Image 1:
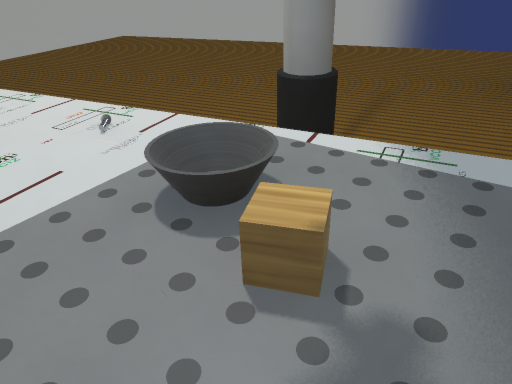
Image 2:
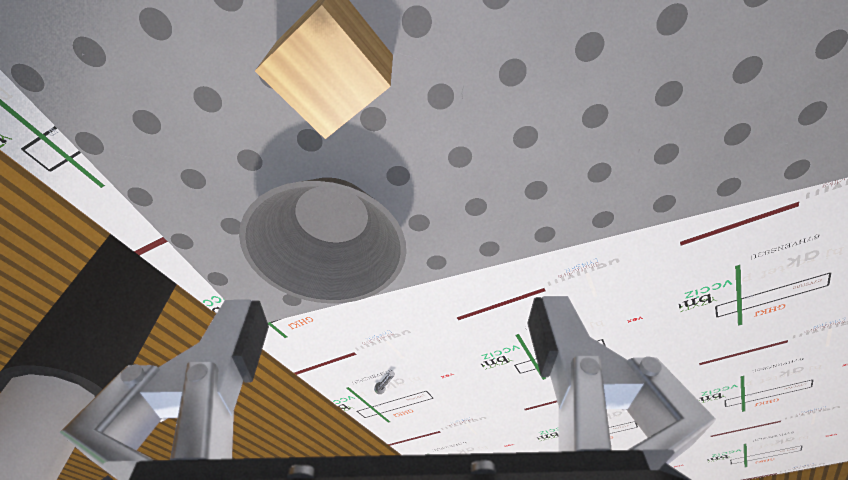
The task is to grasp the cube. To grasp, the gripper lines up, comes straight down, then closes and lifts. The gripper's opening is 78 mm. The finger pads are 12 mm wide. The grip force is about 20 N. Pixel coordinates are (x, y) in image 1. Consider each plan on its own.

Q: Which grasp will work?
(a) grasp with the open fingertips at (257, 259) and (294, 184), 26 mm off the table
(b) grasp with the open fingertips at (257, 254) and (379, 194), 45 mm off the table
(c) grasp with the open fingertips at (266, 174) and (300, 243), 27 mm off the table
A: (a)

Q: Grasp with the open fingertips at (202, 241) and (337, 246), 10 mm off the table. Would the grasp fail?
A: No

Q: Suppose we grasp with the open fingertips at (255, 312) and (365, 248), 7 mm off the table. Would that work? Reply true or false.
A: false

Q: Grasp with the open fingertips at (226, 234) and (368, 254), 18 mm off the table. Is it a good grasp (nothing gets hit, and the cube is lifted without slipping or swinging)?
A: Yes.

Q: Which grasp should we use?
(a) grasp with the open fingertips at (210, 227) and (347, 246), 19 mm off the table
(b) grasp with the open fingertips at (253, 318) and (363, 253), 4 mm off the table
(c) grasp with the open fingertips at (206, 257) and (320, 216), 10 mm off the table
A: (a)

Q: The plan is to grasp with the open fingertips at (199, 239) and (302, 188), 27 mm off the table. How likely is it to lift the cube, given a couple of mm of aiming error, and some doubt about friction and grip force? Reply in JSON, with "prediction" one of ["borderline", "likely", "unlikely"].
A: {"prediction": "unlikely"}
